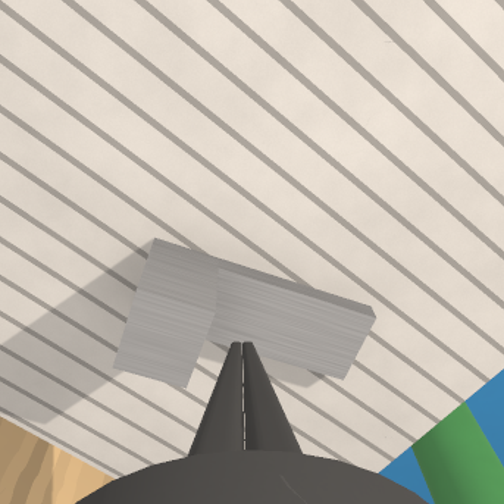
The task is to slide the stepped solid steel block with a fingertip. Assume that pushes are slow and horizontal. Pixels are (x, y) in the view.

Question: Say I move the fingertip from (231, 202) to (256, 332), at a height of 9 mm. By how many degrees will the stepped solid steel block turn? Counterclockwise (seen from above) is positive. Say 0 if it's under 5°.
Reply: -37
